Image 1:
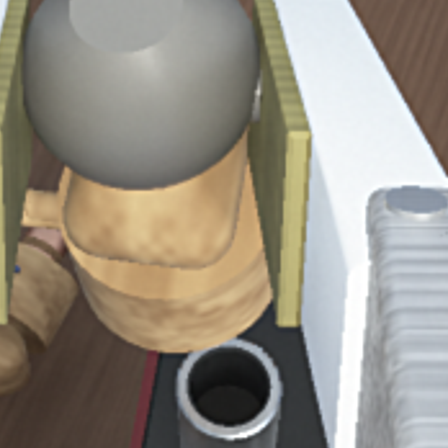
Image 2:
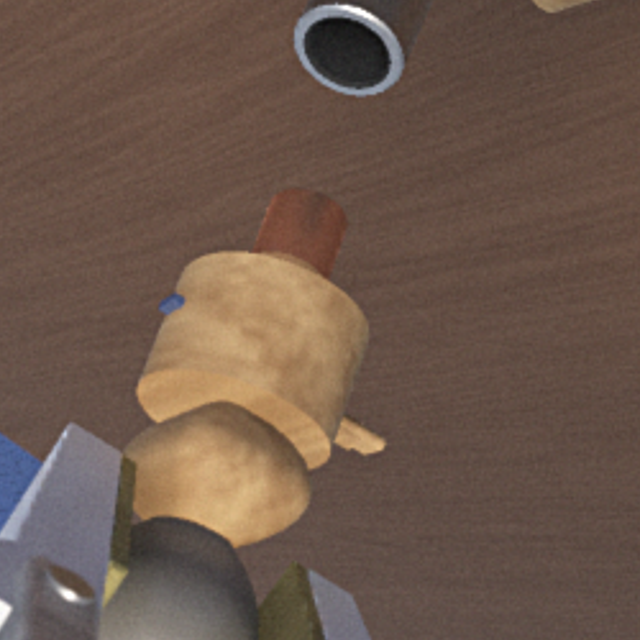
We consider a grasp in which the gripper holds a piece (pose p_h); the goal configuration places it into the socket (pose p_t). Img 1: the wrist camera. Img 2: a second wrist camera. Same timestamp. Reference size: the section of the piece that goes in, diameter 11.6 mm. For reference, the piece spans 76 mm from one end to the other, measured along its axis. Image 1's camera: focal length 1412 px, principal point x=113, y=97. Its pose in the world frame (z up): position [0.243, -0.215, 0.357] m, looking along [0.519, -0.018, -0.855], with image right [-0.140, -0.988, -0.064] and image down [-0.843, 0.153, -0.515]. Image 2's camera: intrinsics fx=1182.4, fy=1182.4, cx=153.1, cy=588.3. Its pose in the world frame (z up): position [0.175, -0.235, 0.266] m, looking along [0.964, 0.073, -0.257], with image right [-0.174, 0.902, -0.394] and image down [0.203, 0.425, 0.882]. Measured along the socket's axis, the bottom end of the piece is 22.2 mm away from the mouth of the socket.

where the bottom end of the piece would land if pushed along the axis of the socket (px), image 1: x=192, y=358
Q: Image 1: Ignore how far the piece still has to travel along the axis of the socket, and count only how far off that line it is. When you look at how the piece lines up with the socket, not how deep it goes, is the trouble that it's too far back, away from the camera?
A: Yes
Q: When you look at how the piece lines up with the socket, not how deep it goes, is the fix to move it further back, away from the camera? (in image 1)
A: No
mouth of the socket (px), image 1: x=228, y=385
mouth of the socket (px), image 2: x=346, y=53
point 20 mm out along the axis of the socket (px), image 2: x=295, y=165
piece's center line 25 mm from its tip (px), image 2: x=253, y=365
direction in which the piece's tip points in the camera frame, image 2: [0.34, -0.91, 0.24]
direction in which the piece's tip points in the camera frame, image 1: [0.13, 0.51, 0.85]
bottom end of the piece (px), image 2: x=309, y=213
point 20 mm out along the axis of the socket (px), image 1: x=229, y=338
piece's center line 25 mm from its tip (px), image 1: x=173, y=228
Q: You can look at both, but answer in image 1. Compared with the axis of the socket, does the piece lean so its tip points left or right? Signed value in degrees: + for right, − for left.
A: 4
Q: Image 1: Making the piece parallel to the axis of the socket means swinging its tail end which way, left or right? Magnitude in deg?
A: right, 4°
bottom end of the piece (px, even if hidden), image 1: x=189, y=303
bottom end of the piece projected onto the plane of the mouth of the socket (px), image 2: x=364, y=92
